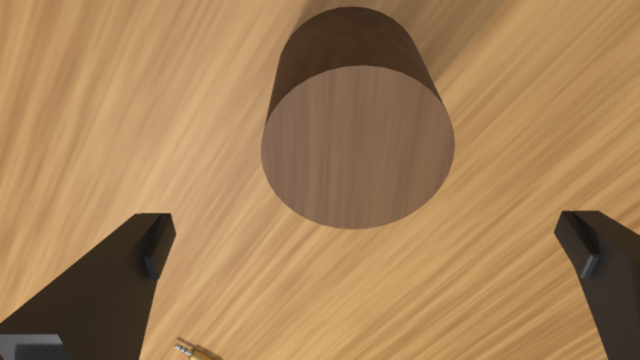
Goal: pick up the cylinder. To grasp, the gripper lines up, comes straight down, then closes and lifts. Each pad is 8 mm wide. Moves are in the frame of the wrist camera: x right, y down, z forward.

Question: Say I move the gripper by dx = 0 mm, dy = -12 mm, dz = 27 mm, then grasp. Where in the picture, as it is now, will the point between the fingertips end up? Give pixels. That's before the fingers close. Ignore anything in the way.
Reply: (354, 175)

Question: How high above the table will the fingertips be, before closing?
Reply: 69 mm

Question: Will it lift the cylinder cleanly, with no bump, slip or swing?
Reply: No.

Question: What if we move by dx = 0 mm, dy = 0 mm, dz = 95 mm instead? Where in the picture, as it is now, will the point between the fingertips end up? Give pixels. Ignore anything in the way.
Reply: (344, 203)

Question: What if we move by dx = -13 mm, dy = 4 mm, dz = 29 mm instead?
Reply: (316, 226)
